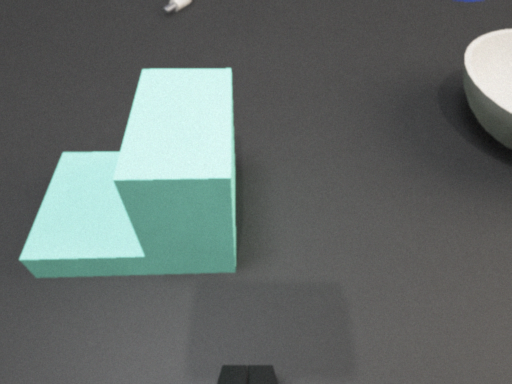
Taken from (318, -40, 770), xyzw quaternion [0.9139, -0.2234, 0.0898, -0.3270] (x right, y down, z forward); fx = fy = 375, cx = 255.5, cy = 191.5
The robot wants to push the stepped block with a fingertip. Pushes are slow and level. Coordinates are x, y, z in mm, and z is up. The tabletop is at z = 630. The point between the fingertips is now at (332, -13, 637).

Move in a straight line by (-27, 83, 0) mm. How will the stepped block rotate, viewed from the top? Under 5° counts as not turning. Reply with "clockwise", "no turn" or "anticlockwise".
clockwise
